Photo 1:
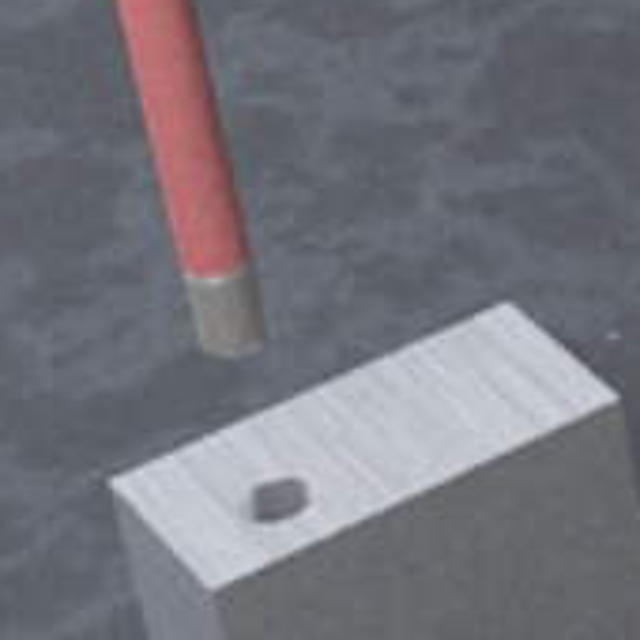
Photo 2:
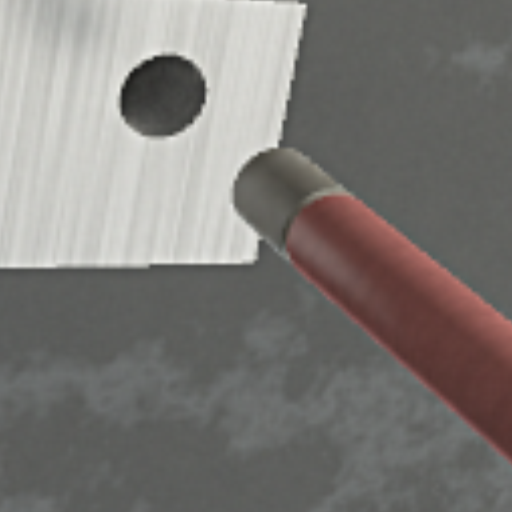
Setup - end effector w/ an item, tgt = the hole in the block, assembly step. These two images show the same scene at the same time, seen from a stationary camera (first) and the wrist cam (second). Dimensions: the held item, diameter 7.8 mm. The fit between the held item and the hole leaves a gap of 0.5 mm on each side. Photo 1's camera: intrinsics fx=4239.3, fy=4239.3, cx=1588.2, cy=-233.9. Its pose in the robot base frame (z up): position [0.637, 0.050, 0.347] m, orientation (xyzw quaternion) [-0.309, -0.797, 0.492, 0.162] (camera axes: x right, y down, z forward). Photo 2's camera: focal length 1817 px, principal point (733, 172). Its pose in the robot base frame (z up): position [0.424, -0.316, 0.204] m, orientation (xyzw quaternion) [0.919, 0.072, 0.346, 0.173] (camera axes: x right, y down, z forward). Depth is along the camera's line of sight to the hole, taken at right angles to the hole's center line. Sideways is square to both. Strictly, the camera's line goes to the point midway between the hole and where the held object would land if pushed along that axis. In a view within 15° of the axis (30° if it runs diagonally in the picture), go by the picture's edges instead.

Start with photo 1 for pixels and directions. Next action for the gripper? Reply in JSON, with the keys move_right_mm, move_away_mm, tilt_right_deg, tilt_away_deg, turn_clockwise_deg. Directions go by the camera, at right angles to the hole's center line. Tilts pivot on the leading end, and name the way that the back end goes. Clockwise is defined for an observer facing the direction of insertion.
{"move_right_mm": 0.3, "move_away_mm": 0.1, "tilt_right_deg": 0, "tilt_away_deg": 0, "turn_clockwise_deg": 0}
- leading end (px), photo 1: (236, 343)
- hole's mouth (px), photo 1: (276, 500)
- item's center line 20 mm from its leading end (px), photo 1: (202, 199)
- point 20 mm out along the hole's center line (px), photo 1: (244, 363)
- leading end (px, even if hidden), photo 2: (268, 183)
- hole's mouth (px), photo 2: (163, 96)
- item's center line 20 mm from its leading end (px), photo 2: (374, 274)
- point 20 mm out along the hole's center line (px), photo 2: (250, 171)
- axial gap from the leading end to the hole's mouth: 23.1 mm
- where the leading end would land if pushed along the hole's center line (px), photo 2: (166, 96)
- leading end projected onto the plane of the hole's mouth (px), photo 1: (274, 502)

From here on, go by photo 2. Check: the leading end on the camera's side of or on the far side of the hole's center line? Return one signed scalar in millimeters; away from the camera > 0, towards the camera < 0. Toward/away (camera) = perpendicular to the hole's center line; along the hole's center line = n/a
0.3
